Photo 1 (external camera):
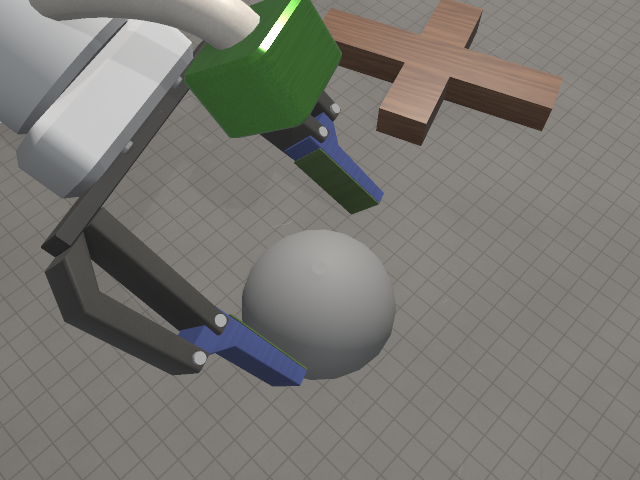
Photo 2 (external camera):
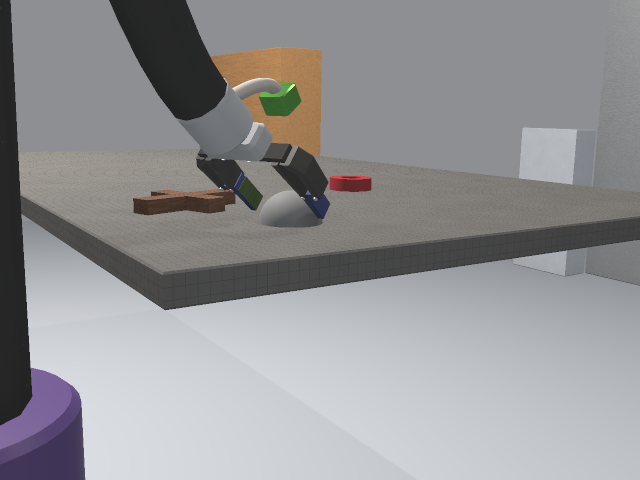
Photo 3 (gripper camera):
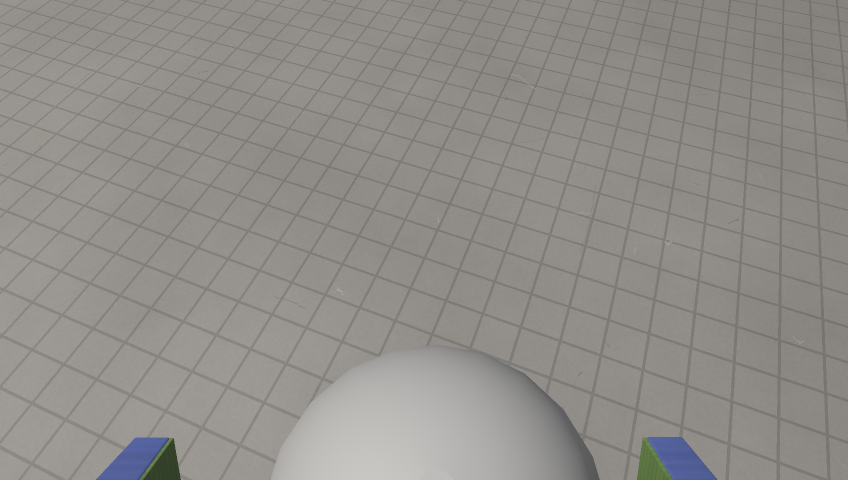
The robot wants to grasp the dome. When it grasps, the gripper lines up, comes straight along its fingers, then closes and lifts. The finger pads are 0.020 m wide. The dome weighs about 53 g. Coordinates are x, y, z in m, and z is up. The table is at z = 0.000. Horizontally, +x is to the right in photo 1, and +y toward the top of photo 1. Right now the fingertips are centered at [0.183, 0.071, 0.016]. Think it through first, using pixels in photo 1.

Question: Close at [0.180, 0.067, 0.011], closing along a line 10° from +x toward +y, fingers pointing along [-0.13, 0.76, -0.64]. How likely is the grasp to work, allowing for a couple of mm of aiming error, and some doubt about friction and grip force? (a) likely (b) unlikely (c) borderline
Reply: Open fingertips: [228, 309] and [418, 281]
Their height above the table: 0.011 m
Way in: clear.
The fingers overlap it by 0.027 m from their tips.
Width at the pads: 0.067 m
Once gripped, the pads press on it about 10° from head-on.
Weight: about 53 g
Center of mass: [318, 292]
The pads can hold that.
Answer: a
